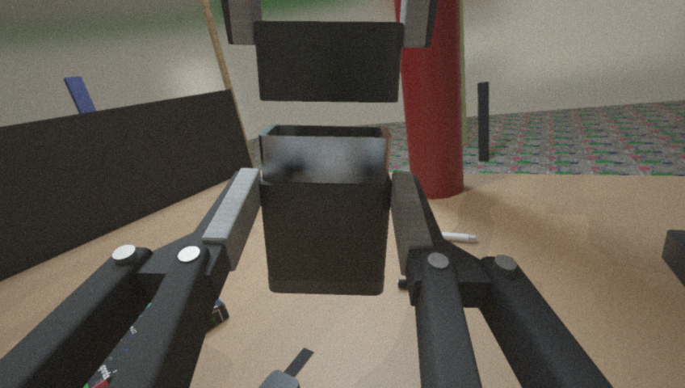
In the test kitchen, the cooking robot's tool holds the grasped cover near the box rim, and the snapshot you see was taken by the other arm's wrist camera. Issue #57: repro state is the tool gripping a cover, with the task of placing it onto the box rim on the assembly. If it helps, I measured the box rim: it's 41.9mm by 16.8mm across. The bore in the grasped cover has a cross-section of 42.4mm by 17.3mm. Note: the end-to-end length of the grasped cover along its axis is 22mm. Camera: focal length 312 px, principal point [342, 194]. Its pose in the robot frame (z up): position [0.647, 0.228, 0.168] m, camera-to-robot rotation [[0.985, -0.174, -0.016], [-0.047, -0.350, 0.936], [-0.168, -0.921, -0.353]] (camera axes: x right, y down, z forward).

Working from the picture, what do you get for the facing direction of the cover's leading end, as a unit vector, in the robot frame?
[-0.18, 0.01, -0.98]
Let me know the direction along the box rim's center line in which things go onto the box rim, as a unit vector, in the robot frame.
[-0.18, 0.06, -0.98]
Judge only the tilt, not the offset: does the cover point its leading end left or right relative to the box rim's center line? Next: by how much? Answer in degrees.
0.0 deg
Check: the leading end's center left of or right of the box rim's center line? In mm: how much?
Right, 1 mm
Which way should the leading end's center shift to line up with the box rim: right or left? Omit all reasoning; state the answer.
Left
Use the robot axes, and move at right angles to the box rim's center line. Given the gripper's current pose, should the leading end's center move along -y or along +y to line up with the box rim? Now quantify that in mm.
-y, 8 mm
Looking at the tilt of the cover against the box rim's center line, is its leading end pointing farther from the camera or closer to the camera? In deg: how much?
Closer, 3.2 deg
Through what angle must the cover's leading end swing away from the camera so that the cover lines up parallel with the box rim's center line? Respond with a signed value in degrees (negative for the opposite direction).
3.2
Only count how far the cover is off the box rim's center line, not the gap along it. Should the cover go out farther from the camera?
No
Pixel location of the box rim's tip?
[326, 130]
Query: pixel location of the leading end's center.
[329, 99]
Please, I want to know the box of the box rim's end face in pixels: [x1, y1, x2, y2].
[256, 124, 392, 138]
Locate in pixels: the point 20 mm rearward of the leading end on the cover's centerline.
[329, 34]
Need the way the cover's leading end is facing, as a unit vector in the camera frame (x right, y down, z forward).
[-0.01, 0.93, 0.36]
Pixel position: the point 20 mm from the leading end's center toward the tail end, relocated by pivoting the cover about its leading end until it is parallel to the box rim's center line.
[329, 34]
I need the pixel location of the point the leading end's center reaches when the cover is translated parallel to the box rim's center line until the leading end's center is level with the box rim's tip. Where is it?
[330, 126]
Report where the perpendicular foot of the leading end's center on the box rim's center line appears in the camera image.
[326, 102]
